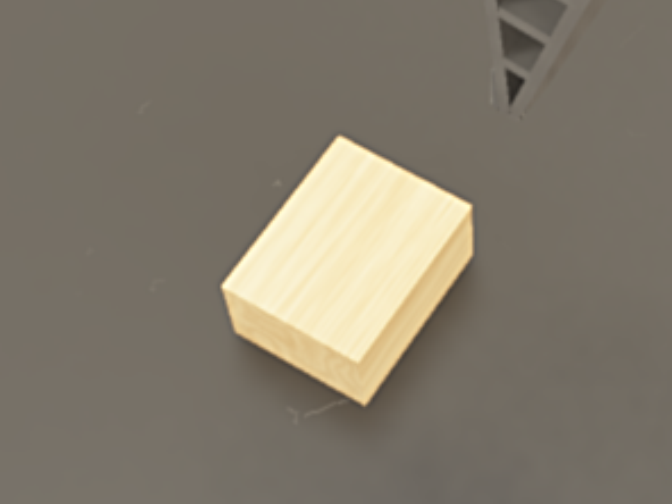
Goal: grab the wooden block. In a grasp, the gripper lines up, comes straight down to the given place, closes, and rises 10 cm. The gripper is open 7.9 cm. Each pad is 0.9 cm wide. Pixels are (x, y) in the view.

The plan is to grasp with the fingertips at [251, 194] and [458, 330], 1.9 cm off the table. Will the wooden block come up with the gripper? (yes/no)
yes
